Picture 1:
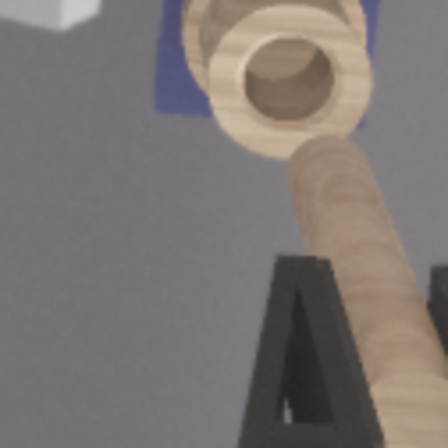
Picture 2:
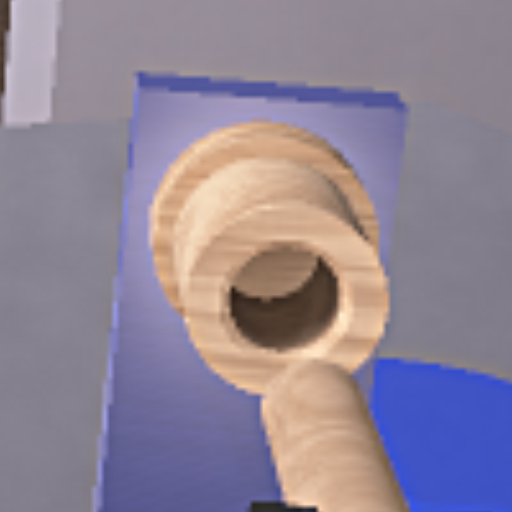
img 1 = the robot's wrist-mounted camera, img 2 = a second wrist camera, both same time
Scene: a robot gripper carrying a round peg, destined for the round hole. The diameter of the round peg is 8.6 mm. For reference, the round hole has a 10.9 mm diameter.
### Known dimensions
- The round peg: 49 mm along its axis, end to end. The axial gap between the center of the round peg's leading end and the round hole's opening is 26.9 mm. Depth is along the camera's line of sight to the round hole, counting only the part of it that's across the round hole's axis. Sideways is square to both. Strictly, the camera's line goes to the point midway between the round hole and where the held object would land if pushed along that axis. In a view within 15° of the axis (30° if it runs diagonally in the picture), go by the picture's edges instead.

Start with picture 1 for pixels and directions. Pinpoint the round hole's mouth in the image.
[289, 82]
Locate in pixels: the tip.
[326, 173]
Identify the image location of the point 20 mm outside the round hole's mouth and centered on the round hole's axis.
[309, 144]
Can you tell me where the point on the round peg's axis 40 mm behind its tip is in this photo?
[392, 365]
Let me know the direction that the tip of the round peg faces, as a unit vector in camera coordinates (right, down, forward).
[0.06, -0.24, 0.97]
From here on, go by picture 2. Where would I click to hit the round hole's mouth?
[286, 303]
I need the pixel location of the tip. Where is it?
[313, 407]
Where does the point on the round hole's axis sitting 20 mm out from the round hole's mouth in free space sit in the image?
[313, 382]
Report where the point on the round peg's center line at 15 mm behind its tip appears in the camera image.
[338, 483]
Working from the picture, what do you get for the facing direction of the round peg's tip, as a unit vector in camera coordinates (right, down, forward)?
[0.06, -0.24, 0.97]
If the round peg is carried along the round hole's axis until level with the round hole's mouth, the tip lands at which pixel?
[276, 298]
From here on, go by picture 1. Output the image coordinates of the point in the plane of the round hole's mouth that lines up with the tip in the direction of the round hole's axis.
[297, 86]
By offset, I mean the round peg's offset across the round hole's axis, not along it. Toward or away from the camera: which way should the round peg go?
Toward the camera
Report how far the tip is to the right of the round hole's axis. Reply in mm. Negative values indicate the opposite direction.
0.7
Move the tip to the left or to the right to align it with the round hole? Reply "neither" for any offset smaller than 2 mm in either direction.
neither
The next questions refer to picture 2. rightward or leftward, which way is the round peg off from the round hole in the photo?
leftward
